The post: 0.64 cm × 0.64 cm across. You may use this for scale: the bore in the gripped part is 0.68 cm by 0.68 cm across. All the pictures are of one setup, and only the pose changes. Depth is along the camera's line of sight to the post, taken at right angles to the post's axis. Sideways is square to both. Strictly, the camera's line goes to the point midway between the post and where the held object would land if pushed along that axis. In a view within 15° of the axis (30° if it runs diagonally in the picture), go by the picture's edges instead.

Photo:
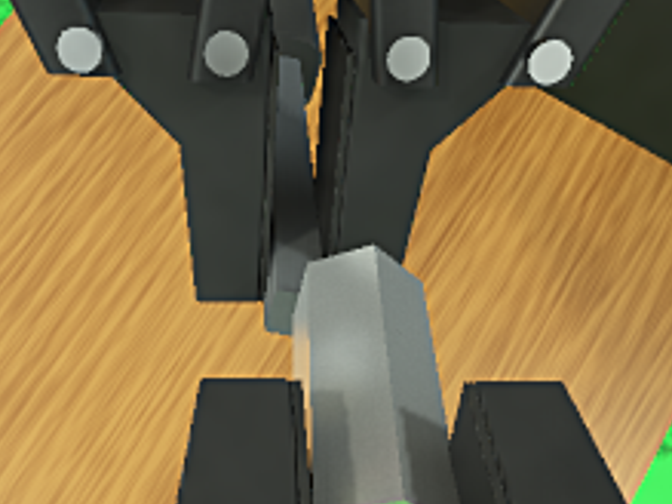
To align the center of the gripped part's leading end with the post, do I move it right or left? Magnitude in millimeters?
Left, 7 mm

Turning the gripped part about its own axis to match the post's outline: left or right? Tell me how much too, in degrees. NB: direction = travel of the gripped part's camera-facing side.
Right, 2.7°

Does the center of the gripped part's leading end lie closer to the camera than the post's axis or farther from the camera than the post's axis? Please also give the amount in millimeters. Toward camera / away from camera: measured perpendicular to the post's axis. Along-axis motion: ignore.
Closer, 3 mm
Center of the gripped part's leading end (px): (356, 298)
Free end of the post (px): (296, 315)

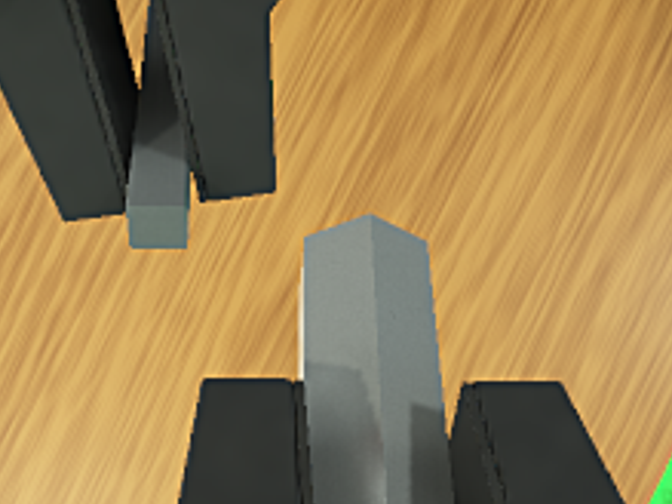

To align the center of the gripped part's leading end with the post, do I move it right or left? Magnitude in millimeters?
Left, 22 mm

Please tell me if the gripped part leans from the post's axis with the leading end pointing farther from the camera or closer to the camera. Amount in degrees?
Farther, 0.2°

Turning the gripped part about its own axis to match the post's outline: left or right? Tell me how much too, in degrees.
Left, 0.1°

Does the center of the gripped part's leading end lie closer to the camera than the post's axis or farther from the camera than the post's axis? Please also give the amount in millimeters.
Farther, 5 mm
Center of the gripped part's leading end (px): (361, 262)
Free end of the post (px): (157, 227)

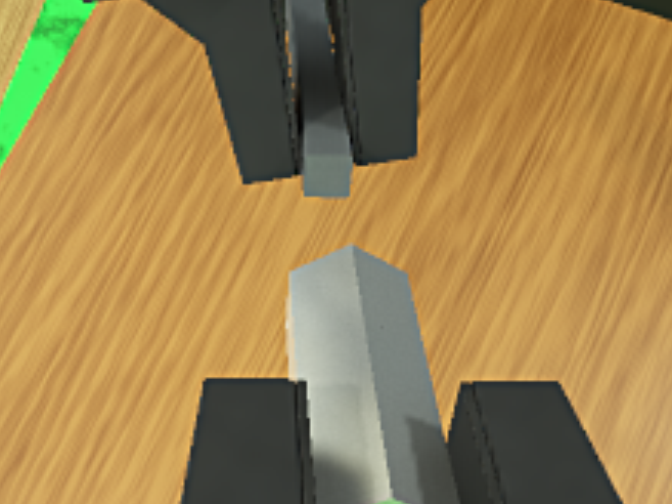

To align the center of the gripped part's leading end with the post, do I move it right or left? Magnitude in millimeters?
0 mm

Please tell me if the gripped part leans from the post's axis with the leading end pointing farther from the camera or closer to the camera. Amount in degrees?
0.0°

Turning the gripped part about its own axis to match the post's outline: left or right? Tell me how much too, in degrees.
0.0°

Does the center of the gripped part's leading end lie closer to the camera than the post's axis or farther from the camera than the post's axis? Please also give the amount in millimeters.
0 mm
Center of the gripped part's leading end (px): (344, 298)
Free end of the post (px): (327, 176)

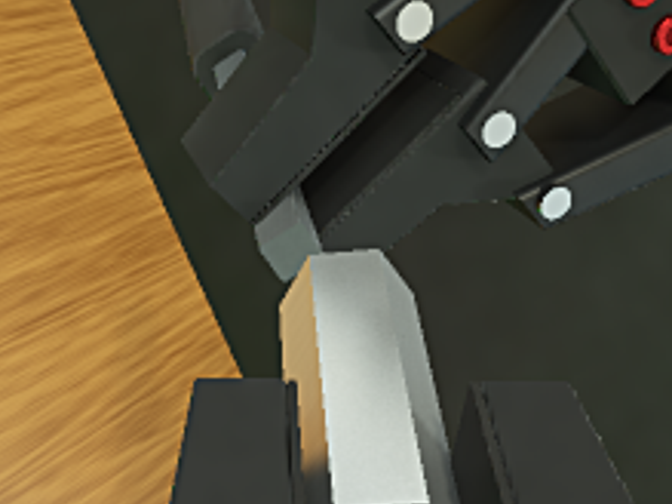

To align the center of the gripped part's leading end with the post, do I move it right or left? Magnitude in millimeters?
Left, 4 mm

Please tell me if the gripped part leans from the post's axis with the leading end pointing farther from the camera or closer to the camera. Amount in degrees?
Closer, 2.6°

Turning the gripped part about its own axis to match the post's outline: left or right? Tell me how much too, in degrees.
Right, 34.2°

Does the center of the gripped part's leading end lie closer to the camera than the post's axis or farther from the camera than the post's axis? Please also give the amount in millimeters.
0 mm
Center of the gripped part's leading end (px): (345, 298)
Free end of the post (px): (292, 252)

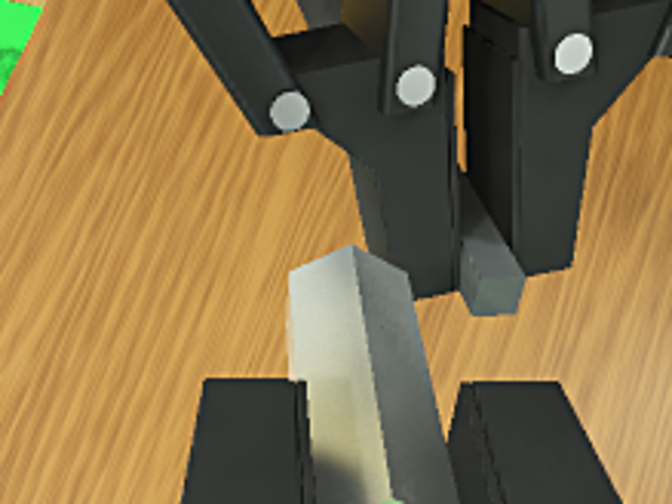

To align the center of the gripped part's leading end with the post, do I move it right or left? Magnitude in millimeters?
Right, 17 mm

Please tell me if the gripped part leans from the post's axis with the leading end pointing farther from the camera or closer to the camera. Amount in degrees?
Farther, 3.6°

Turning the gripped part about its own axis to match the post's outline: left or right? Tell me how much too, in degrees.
Right, 1.4°

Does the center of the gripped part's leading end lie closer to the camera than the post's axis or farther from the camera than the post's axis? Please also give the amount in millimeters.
Closer, 20 mm
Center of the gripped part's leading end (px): (344, 298)
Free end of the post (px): (498, 297)

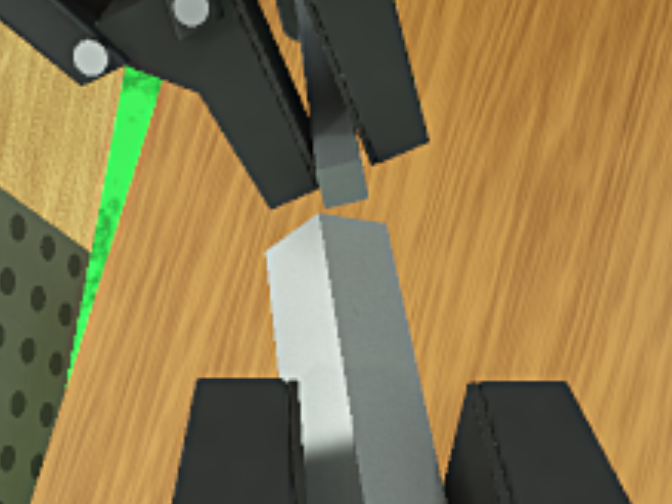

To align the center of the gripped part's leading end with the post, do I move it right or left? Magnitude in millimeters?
Right, 3 mm

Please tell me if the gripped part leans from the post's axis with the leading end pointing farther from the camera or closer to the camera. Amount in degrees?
Closer, 12.6°

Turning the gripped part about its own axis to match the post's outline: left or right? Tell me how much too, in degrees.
0.0°

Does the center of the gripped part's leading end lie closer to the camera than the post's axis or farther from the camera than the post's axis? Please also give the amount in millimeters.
Closer, 8 mm
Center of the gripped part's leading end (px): (331, 259)
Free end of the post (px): (342, 184)
